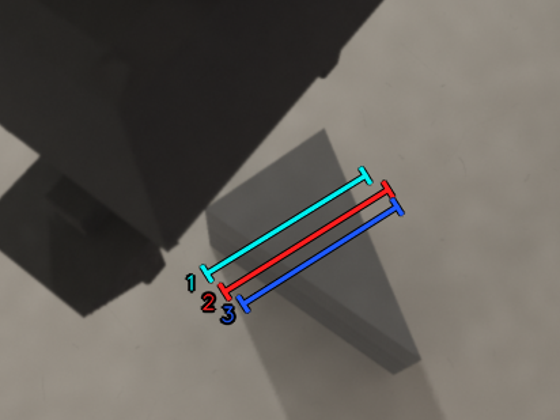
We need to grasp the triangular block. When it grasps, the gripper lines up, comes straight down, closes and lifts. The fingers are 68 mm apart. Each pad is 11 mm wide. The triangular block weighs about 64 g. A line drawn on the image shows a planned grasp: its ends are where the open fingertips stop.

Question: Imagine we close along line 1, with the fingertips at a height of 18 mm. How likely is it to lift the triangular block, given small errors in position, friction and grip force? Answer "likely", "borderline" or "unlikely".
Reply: likely
